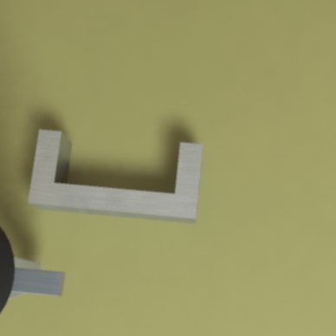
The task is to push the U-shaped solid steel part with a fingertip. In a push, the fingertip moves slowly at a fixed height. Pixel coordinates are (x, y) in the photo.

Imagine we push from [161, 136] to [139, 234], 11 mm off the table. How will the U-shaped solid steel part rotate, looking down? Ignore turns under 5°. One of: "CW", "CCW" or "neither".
CW
